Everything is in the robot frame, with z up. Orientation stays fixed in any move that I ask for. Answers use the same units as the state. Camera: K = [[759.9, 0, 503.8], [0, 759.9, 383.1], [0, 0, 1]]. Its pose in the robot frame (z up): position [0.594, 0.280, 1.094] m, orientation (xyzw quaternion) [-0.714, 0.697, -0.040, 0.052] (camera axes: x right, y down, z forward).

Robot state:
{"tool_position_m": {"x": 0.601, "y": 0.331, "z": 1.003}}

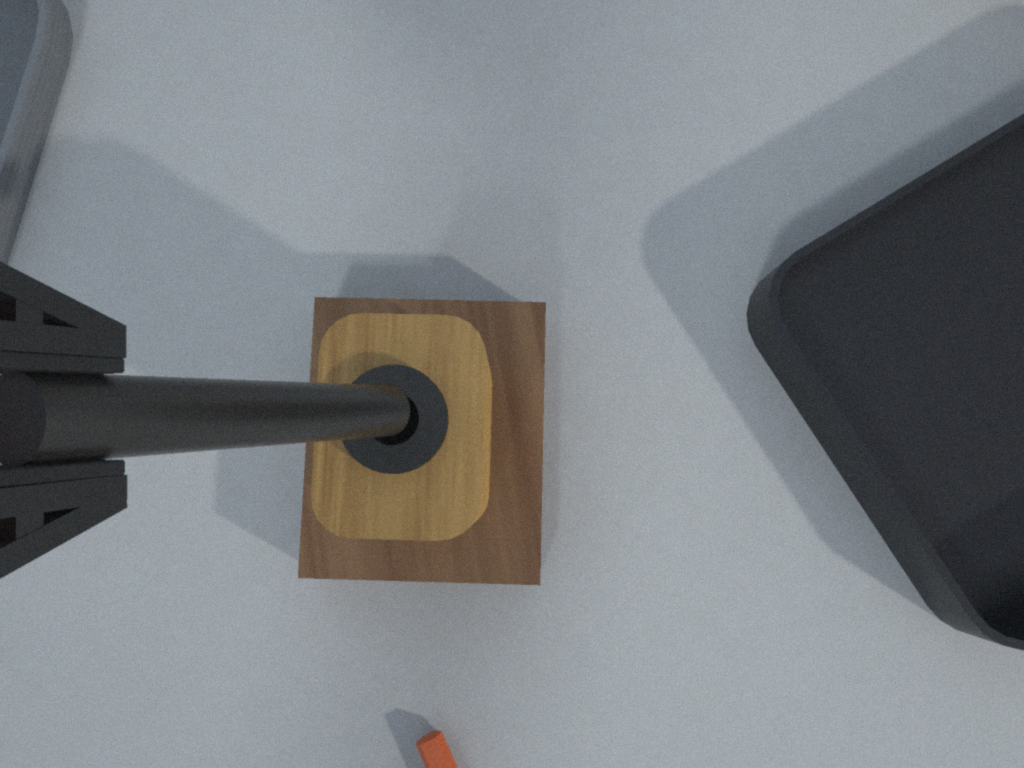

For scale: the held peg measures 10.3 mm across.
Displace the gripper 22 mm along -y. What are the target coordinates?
{"x": 0.601, "y": 0.309, "z": 1.003}
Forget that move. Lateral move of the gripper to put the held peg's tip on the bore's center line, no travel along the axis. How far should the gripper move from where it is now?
{"x": -0.001, "y": 0.001, "z": 0.000}
